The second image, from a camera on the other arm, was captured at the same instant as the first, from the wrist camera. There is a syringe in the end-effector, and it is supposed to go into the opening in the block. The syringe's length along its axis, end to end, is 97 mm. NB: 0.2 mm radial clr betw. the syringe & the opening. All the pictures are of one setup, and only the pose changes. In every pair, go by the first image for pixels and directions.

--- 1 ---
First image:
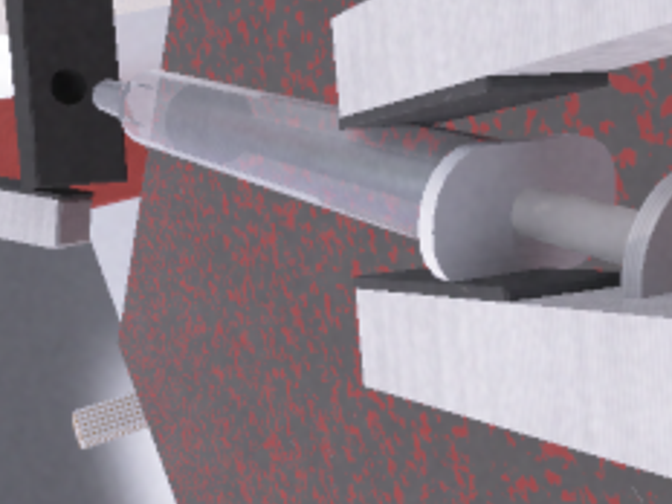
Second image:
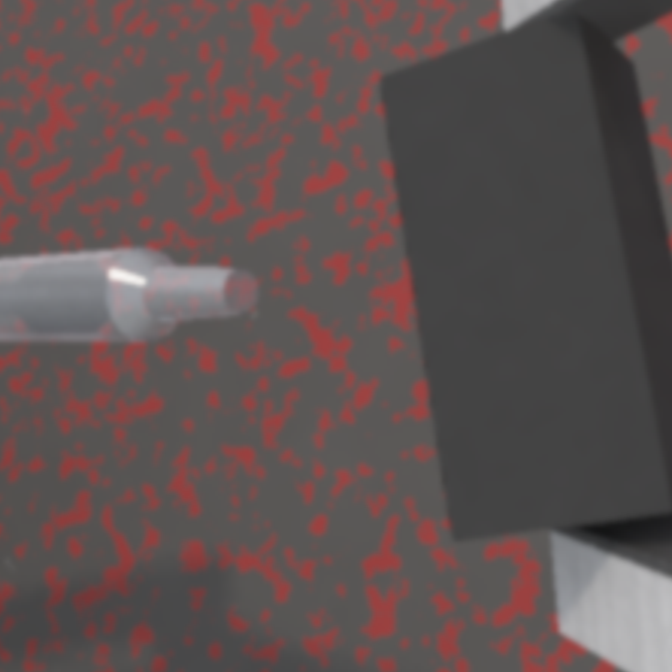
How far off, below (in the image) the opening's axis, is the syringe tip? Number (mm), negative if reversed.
4
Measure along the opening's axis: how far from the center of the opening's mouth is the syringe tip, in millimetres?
23 mm

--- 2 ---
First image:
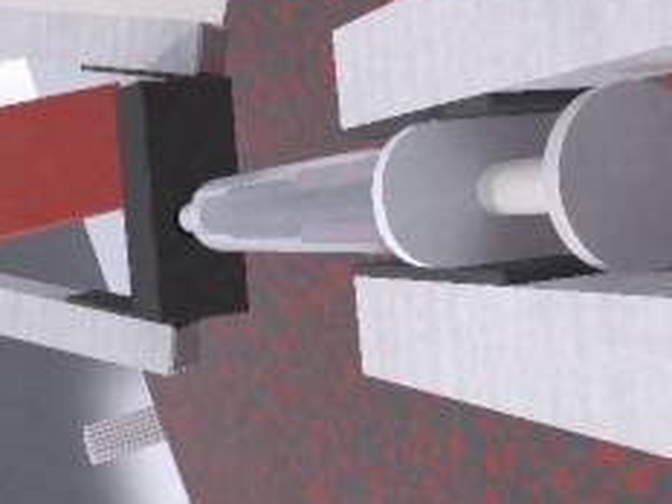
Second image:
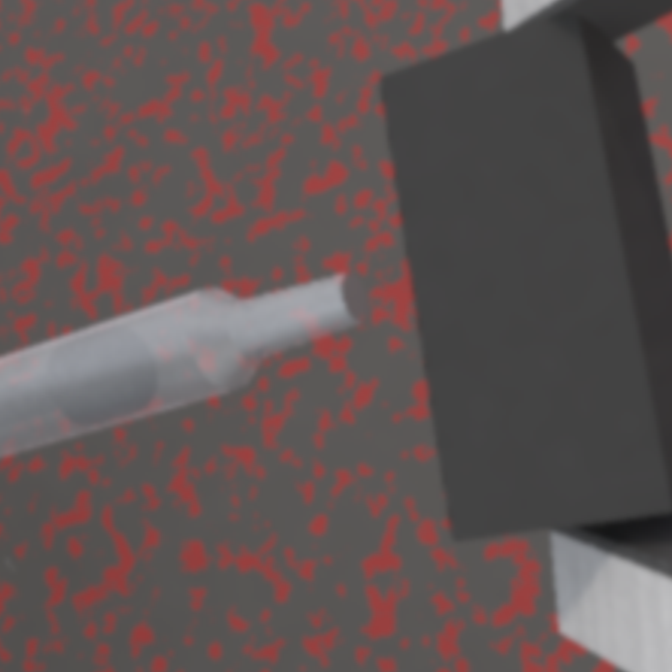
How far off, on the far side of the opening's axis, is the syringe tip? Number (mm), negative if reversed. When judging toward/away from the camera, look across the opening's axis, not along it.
-2
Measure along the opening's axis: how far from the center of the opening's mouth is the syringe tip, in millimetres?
8 mm
